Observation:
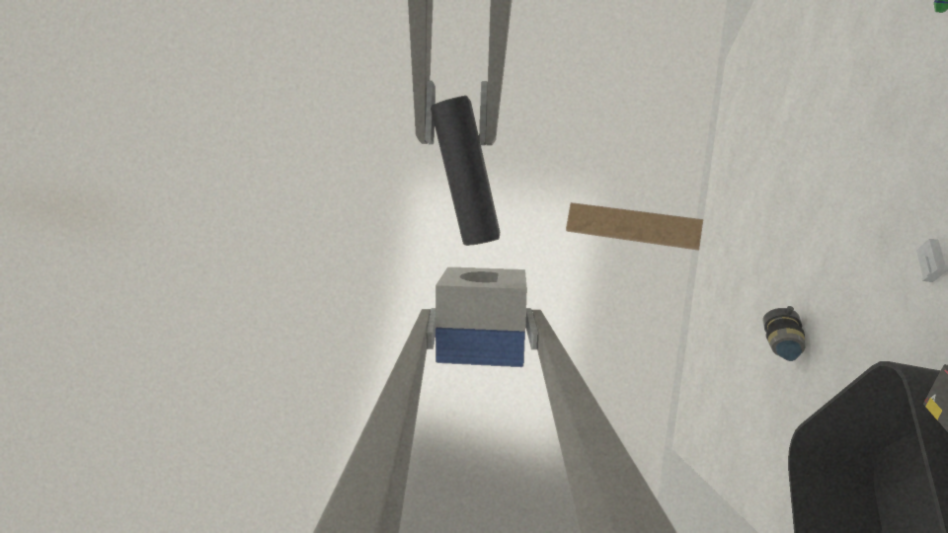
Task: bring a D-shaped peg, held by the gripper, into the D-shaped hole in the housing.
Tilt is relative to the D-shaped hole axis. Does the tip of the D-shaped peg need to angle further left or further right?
Further left
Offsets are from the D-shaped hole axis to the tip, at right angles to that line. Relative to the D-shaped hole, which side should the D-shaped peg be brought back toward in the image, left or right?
Left
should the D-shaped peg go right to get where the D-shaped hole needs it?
no
